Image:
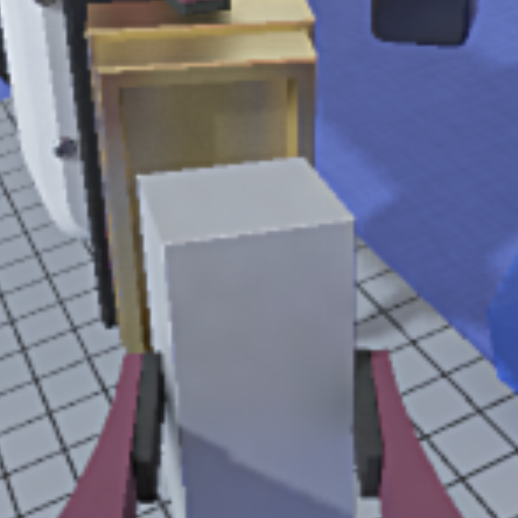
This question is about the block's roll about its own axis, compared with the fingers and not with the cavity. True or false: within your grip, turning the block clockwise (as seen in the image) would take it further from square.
False
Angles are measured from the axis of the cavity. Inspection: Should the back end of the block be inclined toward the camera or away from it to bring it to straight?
The back end should be inclined 7° away from the camera.
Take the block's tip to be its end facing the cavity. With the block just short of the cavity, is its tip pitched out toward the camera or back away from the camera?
Back away from the camera
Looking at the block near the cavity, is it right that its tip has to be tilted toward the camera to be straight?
Yes
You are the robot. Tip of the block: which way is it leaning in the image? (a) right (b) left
b
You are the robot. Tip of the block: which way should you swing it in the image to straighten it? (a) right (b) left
a
